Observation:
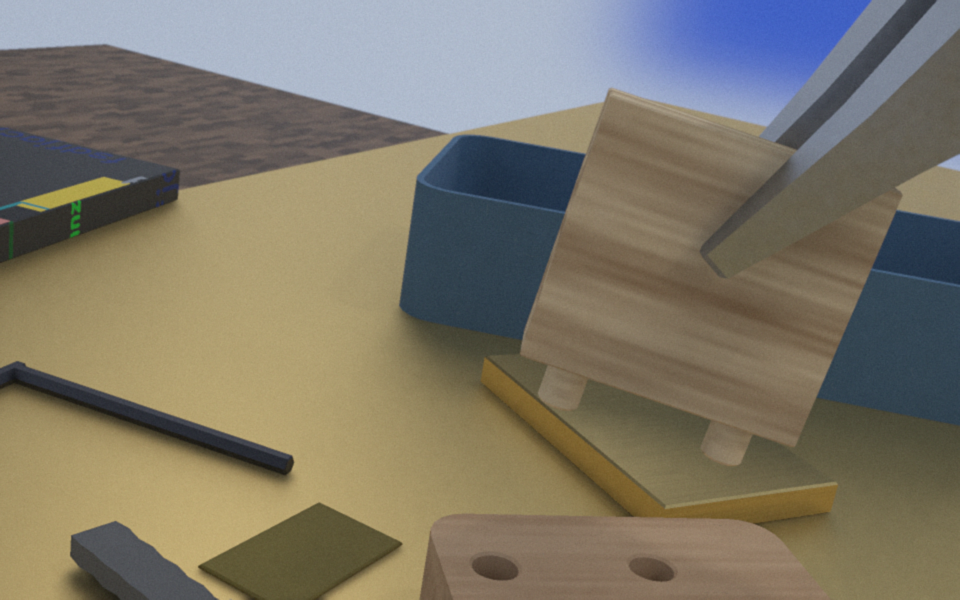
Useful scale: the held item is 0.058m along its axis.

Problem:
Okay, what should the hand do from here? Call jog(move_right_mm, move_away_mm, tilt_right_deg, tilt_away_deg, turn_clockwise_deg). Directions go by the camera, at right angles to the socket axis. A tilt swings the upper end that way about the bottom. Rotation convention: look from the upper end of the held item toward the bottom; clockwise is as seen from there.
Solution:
jog(-6.4, -2.8, -9, -4, -19)
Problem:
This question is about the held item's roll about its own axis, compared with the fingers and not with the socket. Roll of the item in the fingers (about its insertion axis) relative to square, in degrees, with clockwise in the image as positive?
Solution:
2°
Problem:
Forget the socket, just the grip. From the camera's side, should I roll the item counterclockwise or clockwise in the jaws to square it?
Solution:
counterclockwise
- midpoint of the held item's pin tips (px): (638, 429)
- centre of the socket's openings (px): (575, 566)
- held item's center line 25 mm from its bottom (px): (685, 308)
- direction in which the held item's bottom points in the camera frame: [-0.31, 0.91, 0.27]
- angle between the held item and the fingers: 30 degrees
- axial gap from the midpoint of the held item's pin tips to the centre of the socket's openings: 29.8 mm
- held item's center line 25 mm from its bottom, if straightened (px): (664, 305)
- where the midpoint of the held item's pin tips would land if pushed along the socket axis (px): (608, 566)
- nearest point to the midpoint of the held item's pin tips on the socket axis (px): (603, 428)
